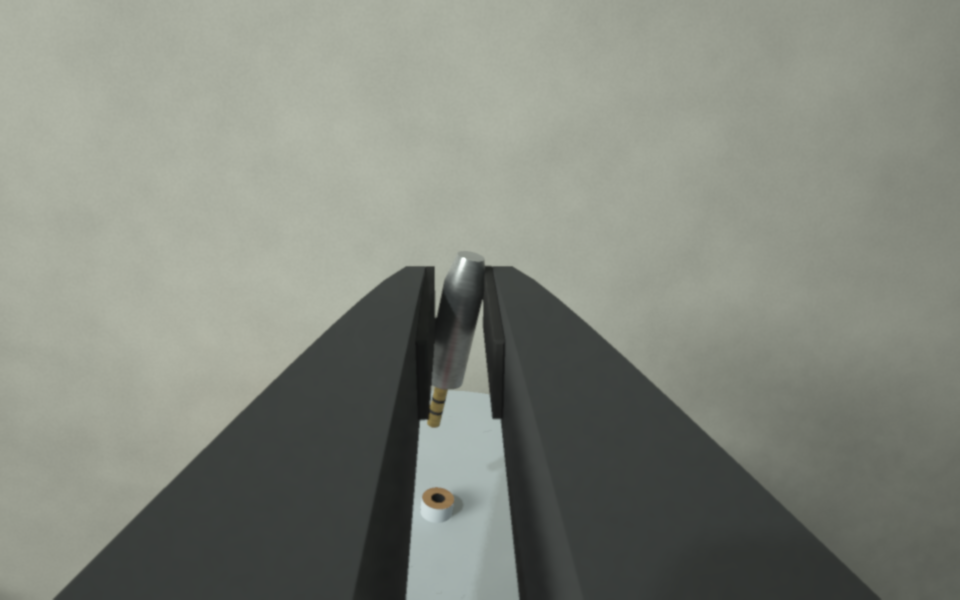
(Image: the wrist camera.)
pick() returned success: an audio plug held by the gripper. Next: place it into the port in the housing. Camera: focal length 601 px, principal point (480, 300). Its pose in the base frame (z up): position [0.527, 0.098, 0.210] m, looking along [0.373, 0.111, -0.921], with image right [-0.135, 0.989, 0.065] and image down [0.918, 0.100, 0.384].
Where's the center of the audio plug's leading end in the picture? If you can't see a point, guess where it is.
(433, 425)

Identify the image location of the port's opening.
(438, 498)

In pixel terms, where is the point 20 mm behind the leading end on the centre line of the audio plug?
(448, 358)

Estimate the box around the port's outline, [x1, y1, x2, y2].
[430, 493, 445, 503]

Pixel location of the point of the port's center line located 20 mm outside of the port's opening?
(446, 437)

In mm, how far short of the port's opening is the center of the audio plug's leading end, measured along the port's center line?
23.7 mm

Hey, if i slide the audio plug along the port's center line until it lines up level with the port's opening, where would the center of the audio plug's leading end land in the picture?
(423, 498)

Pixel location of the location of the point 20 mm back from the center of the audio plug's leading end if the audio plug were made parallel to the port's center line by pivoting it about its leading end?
(441, 356)

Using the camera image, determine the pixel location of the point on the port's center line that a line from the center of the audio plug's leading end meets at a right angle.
(448, 425)

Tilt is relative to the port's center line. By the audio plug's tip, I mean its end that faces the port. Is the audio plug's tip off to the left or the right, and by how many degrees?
The left, 5°

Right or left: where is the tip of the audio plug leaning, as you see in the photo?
left

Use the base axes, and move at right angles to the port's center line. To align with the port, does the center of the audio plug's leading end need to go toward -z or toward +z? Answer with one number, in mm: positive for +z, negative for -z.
-0.4

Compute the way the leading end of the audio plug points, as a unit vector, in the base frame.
[1.00, -0.08, -0.01]

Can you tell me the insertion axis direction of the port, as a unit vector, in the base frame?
[1.00, 0.00, 0.00]

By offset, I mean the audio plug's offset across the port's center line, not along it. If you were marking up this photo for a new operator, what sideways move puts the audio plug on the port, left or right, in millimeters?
Right, 3.8 mm

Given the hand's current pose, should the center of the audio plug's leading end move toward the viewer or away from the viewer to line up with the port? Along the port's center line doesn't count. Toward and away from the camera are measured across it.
Away
